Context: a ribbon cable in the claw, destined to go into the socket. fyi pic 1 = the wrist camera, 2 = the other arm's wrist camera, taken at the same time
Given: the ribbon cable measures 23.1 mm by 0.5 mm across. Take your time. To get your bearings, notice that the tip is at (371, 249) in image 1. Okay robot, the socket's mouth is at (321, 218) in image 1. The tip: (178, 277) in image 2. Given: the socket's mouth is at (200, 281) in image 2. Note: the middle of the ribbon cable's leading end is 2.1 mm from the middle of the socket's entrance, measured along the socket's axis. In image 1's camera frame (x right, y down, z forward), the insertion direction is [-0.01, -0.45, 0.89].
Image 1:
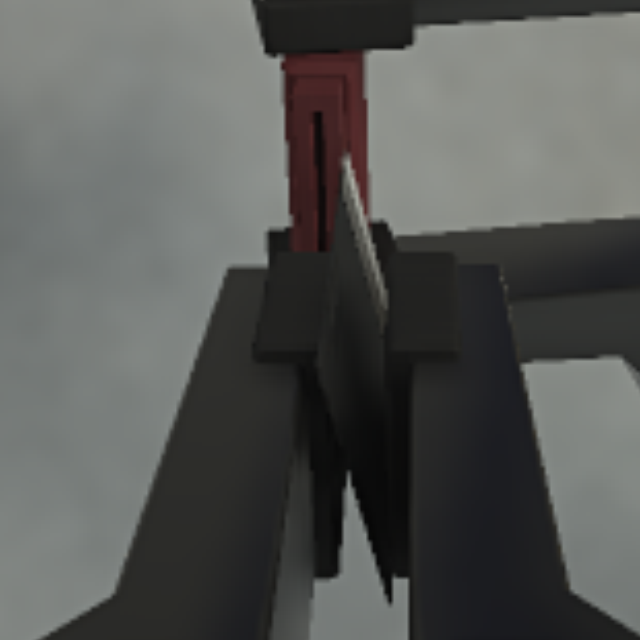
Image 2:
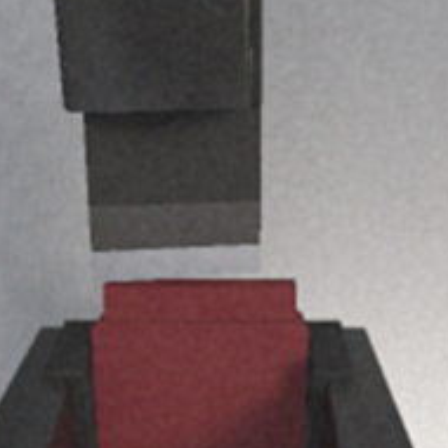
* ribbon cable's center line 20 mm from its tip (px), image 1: (365, 343)
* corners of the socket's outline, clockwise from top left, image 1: (312, 113), (321, 113), (330, 315), (321, 315)
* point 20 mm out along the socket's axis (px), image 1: (308, 307)
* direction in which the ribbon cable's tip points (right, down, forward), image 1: [-0.01, -0.45, 0.89]
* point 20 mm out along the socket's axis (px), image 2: (198, 139)
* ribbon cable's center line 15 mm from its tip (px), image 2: (175, 165)
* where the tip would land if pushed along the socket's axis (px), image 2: (178, 291)
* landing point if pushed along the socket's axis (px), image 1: (372, 241)

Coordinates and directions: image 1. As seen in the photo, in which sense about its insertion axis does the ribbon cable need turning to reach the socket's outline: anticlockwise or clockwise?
clockwise

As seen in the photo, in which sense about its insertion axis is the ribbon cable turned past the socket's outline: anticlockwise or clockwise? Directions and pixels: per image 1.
anticlockwise

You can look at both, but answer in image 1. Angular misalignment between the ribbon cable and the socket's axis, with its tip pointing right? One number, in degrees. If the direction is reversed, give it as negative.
0

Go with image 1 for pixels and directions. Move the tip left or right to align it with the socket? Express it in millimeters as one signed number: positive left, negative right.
6

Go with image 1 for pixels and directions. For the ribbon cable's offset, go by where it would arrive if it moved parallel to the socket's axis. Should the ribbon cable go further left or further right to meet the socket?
left

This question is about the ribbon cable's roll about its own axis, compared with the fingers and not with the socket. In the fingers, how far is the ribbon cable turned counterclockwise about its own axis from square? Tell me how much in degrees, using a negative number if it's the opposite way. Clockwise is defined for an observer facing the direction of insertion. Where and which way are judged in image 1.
12

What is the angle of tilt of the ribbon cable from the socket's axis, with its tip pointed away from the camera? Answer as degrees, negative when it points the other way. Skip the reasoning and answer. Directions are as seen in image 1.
0

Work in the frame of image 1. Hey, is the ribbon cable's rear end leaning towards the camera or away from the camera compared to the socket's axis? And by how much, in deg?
0°

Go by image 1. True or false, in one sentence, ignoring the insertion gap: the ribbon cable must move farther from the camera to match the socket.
False, it must not move farther from the camera.

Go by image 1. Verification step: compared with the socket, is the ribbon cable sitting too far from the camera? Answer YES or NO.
YES

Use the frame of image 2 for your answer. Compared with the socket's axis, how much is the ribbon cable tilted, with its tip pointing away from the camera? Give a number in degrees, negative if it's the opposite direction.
0
